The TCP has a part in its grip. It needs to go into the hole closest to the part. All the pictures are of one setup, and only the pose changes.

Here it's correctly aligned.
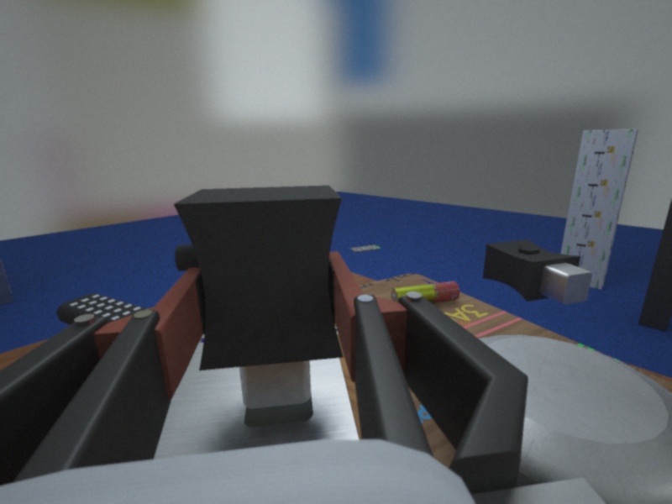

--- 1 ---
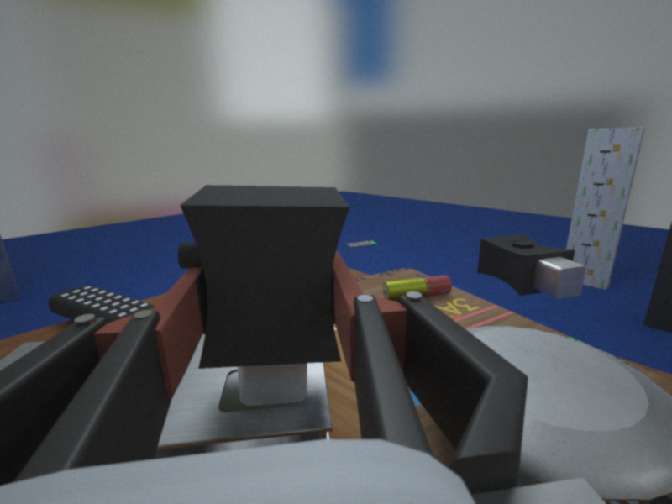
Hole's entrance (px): x=256, y=386
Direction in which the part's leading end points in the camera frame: [-0.04, 0.94, 0.34]

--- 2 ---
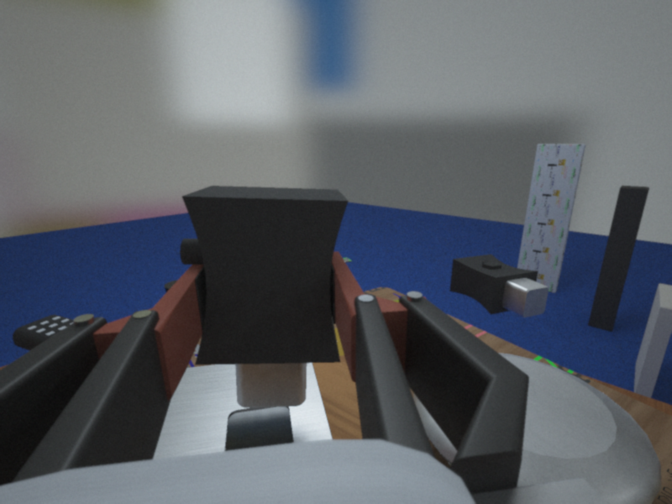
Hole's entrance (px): x=259, y=428
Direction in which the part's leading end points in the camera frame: [-0.04, 0.96, 0.27]

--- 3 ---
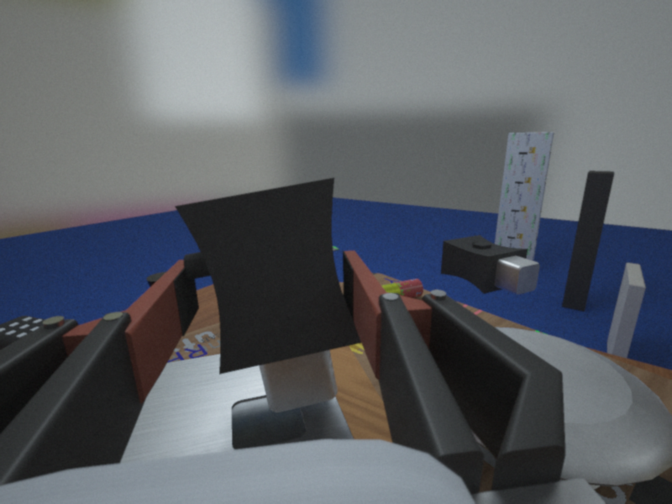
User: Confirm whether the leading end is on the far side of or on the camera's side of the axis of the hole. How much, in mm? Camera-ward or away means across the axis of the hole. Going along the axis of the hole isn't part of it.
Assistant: 3.7 mm to the far side
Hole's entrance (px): x=267, y=417
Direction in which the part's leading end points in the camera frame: [0.17, 0.97, 0.19]

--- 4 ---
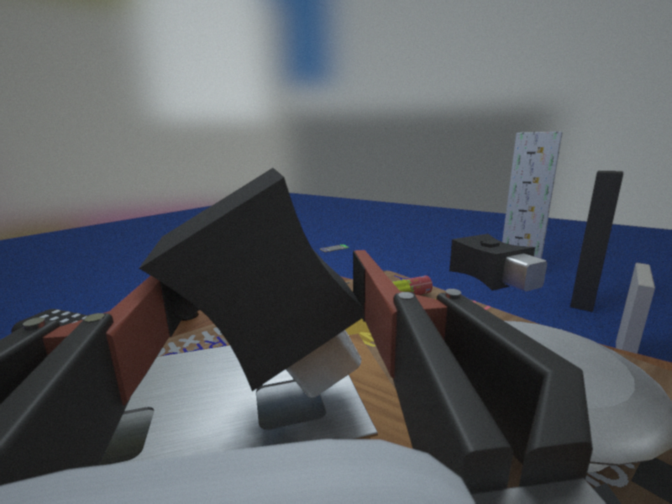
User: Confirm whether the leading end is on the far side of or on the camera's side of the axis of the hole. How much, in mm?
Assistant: 5.0 mm to the far side
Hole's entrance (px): x=289, y=400
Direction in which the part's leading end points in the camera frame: [0.48, 0.78, 0.39]

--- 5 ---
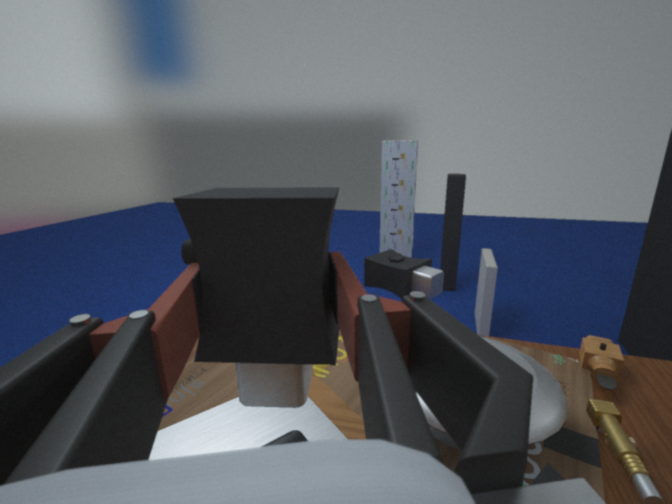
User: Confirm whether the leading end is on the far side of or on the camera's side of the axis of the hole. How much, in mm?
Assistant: 1.8 mm to the far side
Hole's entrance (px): x=285, y=460
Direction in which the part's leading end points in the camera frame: [0.01, 0.96, 0.27]
